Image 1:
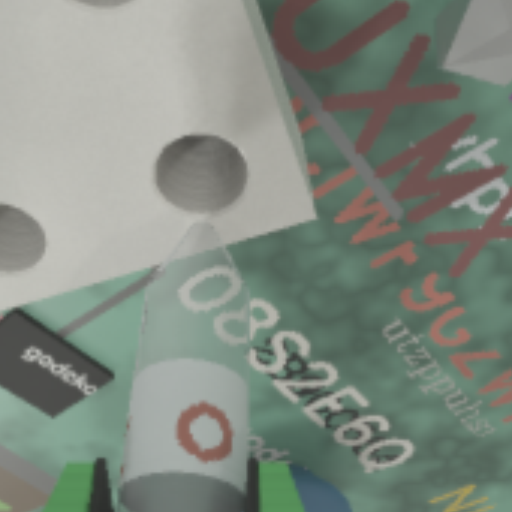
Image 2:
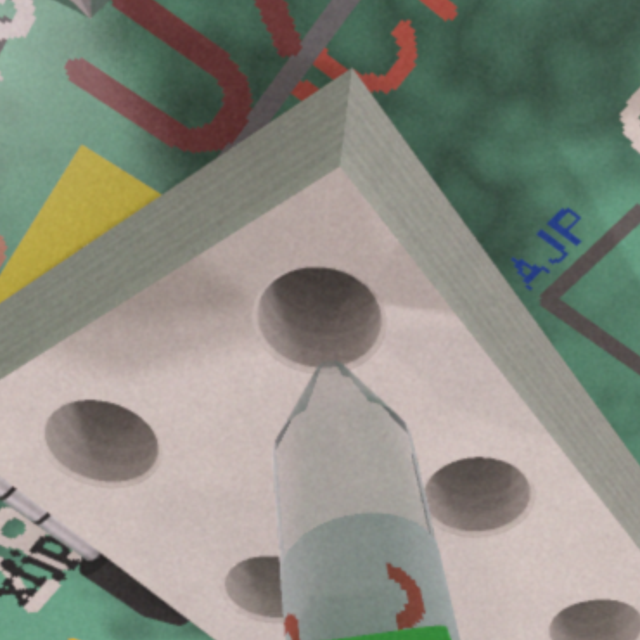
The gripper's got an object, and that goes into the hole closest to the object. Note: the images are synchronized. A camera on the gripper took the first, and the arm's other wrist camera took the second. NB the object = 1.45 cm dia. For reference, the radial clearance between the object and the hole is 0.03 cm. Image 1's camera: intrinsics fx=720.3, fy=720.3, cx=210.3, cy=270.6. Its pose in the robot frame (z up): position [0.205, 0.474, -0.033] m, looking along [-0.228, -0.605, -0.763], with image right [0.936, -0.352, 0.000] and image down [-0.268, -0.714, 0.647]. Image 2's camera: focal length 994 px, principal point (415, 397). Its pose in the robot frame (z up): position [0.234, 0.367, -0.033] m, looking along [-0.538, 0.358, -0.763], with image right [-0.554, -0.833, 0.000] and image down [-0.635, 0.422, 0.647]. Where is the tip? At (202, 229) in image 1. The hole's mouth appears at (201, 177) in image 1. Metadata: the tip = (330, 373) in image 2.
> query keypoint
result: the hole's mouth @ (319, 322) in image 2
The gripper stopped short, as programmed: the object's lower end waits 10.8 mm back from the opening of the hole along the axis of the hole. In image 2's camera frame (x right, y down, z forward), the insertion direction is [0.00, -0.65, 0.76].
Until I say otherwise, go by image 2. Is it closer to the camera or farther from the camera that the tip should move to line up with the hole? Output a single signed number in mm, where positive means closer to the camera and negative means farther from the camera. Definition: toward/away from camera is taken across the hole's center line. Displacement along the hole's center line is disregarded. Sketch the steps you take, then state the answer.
Image 2: tip at (330, 373), hole at (319, 322)
Image 1: tip at (202, 229), hole at (201, 177)
Let g be the gap along the axis, d the offset away from image 2's camera, and s the offset to the right in image 2
s ≈ 2.0 mm
In image 2 it looks 5.5 mm out along the axis: 0.59 g + 0.81 d - 0.01 s = 5.5
In image 1 it looks 7.8 mm out along the axis: 0.54 g - 0.29 d + 0.79 s = 7.8
Solving: g = 10.9 mm, d = -1.1 mm
=> -1.1

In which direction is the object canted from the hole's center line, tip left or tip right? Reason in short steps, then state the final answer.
Tip at (330, 373)
30 mm back along its center line: (363, 582)
If it were straight, that would be at (309, 583)
The difference has a component of 53.6 px right
At about 11.16 px/mm, that's 53.6 / 11.16 = 4.8 mm
Its tail end leans asin(4.8 / 30) = 9° that way, so its tip points left
=> left

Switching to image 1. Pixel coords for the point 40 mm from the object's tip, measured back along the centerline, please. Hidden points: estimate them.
(184, 479)

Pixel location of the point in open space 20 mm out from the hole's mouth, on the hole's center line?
(199, 255)

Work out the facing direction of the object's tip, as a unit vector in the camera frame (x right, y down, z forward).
[0.05, -0.76, 0.65]

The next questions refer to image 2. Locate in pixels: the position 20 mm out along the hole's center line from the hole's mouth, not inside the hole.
(305, 433)

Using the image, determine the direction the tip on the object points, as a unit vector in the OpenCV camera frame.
[-0.16, -0.65, 0.75]

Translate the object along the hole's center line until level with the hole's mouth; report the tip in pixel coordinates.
(336, 316)

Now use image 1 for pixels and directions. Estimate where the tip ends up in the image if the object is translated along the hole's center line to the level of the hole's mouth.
(203, 189)
